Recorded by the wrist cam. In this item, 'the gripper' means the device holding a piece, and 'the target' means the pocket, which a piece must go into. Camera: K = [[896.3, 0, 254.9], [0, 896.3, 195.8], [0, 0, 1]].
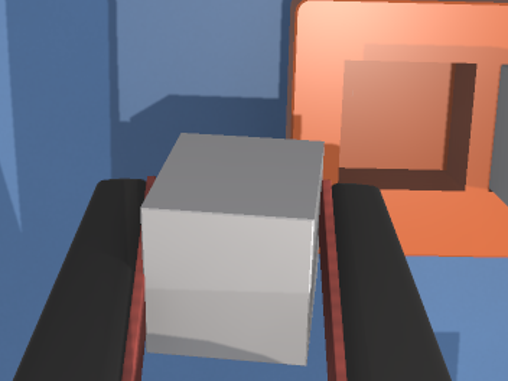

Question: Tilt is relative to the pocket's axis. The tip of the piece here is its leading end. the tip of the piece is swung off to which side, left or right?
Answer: right
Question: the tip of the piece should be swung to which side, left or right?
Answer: left
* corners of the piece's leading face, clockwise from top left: (181, 132), (324, 140), (317, 267), (183, 257)
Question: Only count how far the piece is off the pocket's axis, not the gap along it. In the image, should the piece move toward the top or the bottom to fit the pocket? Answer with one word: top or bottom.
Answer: top
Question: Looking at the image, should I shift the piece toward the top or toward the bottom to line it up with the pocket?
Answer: Shift it toward the top of the image.
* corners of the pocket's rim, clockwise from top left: (344, 60), (477, 63), (465, 191), (337, 188)
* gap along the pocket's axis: 17.7 mm
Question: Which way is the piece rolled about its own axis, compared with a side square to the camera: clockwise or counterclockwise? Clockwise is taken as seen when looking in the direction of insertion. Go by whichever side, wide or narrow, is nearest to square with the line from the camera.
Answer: counterclockwise
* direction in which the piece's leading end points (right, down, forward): [0.12, -0.42, 0.90]
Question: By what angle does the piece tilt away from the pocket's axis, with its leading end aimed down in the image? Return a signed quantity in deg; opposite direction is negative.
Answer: -8.7
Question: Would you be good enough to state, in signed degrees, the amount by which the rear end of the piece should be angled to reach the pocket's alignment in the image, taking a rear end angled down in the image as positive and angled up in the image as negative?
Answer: -8.7°
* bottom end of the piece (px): (251, 201)
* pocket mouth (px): (406, 127)
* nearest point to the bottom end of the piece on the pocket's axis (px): (426, 150)
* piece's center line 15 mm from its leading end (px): (238, 247)
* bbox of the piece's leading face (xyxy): [181, 132, 324, 267]
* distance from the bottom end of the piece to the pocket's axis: 27.7 mm
